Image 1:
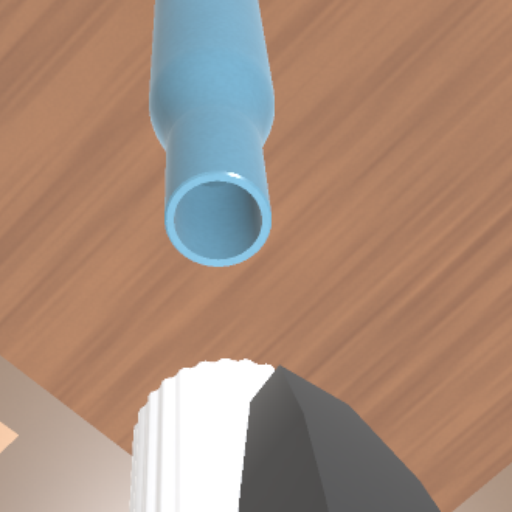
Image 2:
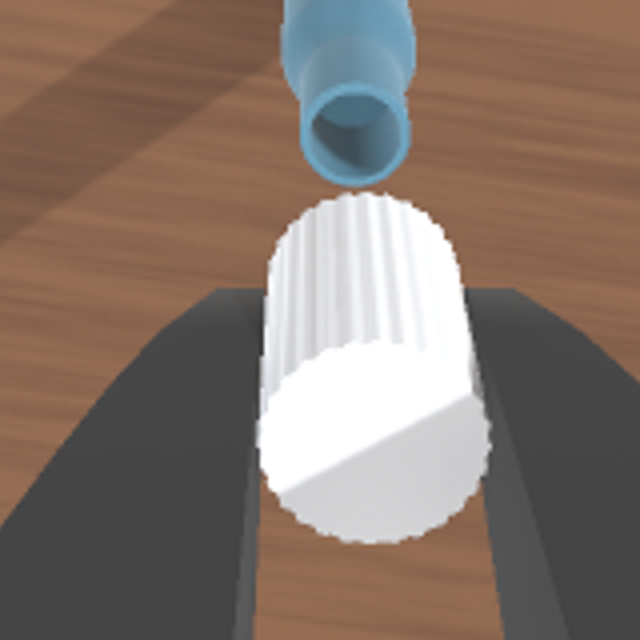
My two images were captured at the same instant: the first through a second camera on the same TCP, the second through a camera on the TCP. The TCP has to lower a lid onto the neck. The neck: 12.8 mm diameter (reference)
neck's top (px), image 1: [217, 220]
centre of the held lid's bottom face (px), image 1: [231, 442]
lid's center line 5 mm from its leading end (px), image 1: [233, 483]
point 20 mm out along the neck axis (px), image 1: [223, 321]
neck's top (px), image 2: [355, 136]
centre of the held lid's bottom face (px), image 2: [363, 280]
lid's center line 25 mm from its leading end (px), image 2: [372, 419]
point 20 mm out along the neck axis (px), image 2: [360, 202]
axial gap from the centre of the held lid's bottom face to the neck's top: 38.4 mm
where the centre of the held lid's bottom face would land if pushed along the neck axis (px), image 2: [353, 136]
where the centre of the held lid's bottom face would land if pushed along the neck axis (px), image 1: [218, 218]
